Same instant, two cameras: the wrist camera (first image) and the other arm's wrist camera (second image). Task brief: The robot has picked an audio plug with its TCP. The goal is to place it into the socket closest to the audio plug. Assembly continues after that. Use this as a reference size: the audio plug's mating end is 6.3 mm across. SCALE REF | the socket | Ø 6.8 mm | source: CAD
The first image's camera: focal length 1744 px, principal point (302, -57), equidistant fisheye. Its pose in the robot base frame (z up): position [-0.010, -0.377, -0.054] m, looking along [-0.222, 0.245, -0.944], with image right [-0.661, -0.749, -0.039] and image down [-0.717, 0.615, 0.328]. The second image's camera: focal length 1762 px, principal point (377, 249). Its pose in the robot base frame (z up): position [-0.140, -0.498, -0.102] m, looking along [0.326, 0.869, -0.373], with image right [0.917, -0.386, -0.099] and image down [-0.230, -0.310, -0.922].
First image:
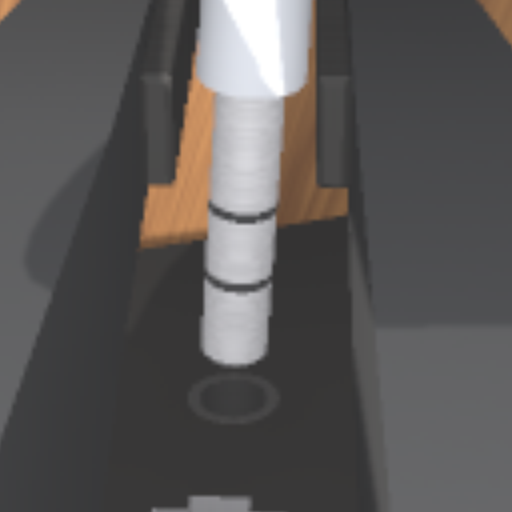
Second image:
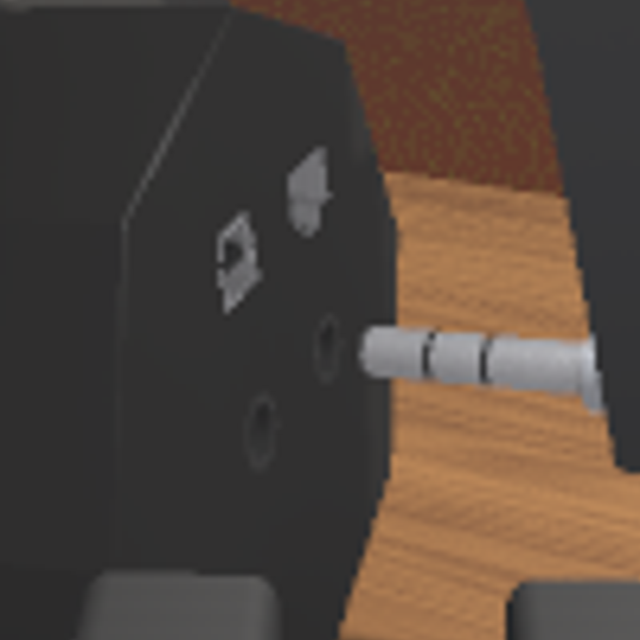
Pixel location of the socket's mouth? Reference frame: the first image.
(233, 398)

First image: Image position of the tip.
(233, 354)

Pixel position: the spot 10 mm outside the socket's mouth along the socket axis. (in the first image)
(231, 312)

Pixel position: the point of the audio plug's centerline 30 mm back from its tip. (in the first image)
(251, 75)

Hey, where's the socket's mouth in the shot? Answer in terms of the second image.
(328, 348)

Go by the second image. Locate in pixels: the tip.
(366, 350)

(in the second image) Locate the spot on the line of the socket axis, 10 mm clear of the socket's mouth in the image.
(401, 352)

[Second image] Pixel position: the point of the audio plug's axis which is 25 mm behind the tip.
(553, 366)

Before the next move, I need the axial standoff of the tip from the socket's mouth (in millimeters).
5 mm

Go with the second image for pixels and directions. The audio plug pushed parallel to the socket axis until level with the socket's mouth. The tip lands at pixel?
(327, 348)

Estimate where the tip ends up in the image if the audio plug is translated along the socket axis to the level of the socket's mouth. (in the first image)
(234, 398)

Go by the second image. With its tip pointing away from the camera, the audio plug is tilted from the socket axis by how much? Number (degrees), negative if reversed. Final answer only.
3.5

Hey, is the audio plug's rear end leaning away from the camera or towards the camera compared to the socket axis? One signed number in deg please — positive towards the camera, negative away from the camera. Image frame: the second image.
3.5

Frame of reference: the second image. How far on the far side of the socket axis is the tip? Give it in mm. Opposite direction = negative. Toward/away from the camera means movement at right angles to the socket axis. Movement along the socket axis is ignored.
0
